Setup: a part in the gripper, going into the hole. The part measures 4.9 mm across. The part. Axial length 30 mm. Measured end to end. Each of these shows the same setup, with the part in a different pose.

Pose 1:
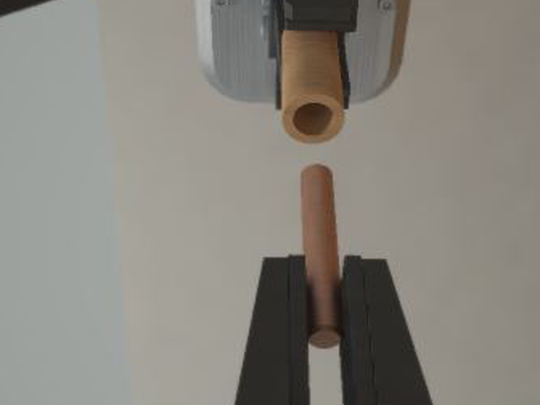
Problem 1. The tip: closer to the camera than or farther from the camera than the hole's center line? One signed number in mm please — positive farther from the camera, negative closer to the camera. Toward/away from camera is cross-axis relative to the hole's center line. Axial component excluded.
0.0

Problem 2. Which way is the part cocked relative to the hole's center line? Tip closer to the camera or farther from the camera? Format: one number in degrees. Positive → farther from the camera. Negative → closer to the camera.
0.0

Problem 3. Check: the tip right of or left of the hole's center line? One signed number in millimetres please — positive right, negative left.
0.0

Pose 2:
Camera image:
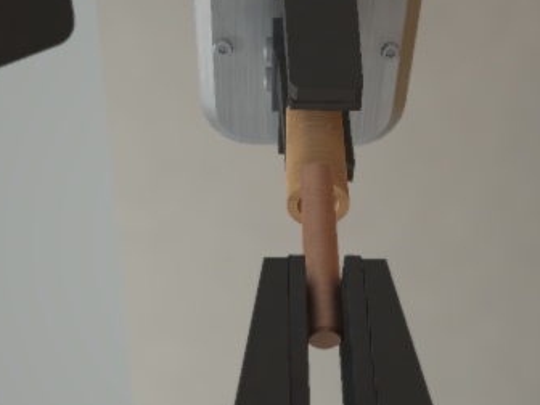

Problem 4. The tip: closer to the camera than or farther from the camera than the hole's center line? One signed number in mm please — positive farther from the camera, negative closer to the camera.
-9.4

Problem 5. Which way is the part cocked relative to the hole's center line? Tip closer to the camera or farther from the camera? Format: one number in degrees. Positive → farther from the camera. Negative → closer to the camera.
0.0

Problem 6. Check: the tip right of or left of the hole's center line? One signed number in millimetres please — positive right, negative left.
0.0

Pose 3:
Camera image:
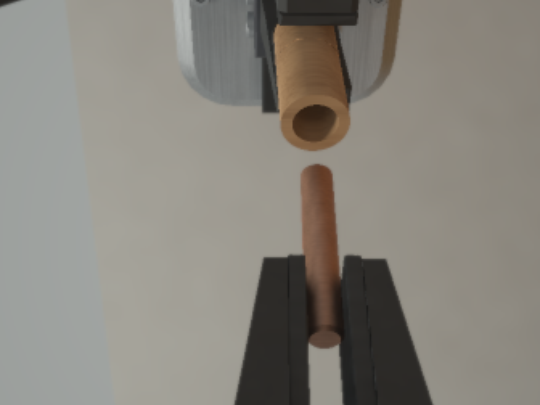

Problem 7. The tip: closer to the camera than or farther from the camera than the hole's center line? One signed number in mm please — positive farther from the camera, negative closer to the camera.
7.3

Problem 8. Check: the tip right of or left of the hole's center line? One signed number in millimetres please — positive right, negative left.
-0.8

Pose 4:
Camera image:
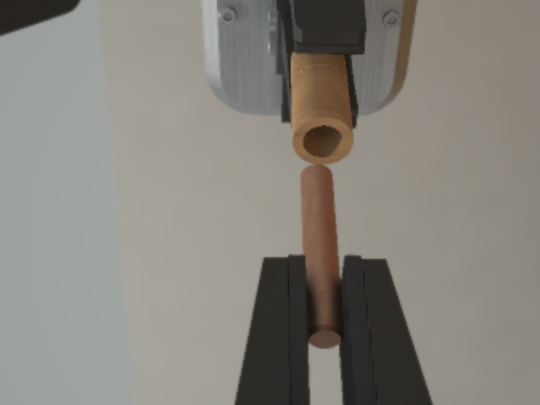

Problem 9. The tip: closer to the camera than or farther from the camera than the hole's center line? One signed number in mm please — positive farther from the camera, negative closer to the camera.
-4.2

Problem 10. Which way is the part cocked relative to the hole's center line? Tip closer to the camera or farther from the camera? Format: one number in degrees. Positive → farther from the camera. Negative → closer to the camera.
0.0

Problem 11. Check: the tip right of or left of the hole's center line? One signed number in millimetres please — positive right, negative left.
-1.4
